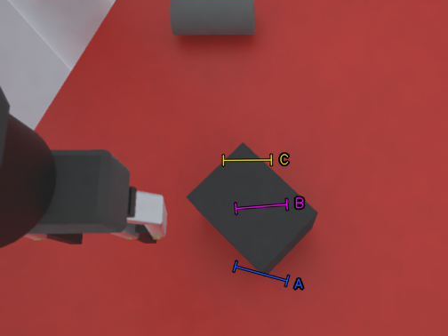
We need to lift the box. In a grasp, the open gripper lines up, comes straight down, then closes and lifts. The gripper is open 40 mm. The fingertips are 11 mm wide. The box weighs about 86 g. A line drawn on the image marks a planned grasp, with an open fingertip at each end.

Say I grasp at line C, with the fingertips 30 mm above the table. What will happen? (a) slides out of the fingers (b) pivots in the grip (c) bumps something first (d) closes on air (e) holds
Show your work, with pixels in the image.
Open fingertips: (223, 160) and (271, 159)
Way in: clear.
The fingers overlap it by 47 mm from their tips.
They meet a corner or a slope.
That's too steep for friction to hold.
Answer: a
